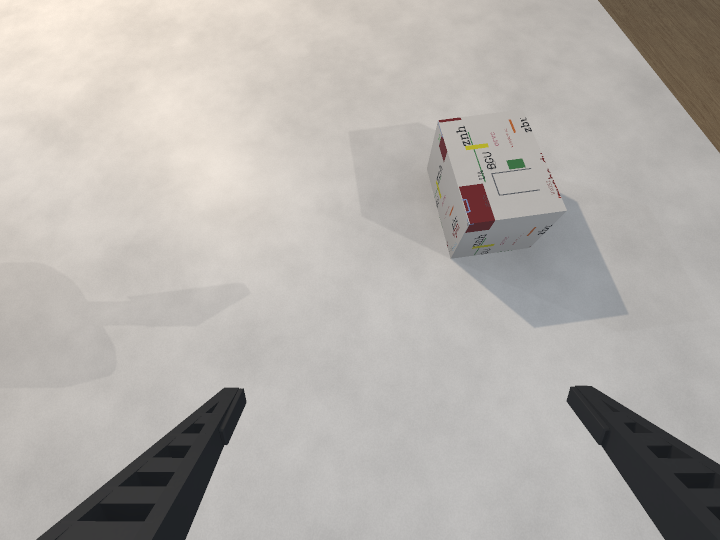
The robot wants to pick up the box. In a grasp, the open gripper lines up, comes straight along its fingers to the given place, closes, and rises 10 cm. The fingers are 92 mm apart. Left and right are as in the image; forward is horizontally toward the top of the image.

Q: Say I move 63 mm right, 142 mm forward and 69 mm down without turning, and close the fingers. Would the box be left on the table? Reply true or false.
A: false

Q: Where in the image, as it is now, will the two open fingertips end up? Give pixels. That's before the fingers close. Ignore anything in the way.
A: (409, 161) and (554, 158)

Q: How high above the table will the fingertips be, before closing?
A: 33 mm
